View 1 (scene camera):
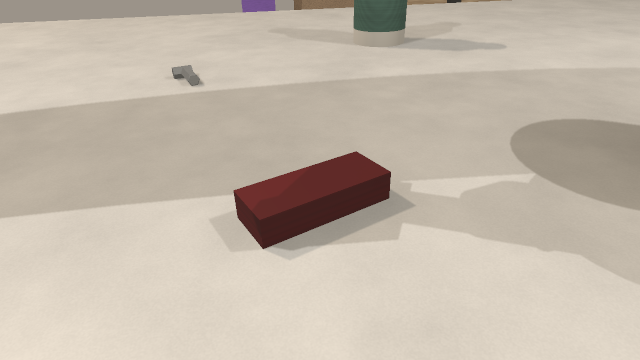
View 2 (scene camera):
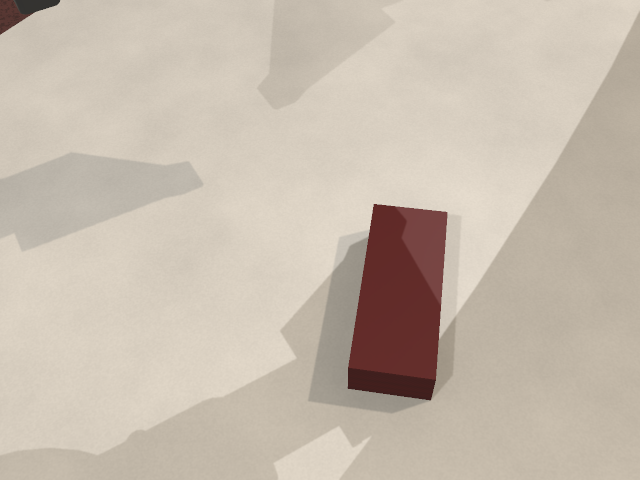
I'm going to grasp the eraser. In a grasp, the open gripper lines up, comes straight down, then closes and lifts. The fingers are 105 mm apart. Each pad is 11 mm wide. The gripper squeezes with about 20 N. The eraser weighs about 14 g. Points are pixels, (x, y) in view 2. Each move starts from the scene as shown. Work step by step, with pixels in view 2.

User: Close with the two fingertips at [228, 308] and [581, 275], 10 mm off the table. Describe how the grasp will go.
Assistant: Way in: clear.
The fingers overlap it by 3 mm from their tips.
Width at the pads: 26 mm
Once gripped, the pads press on it about 10° from head-on.
Weight: about 14 g
Center of mass: [400, 295], 1 mm horizontally from the middle of where it's gripped
The pads can hold that.
Answer: It's held firmly, and lifts cleanly.

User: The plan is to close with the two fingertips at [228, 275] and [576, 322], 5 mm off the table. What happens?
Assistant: Way in: clear.
The fingers overlap it by 8 mm from their tips.
Width at the pads: 23 mm
Once gripped, the pads press on it head-on.
Weight: about 14 g
Center of mass: [400, 295], 0 mm horizontally from the middle of where it's gripped
The pads can hold that.
Answer: It's held firmly, and lifts cleanly.
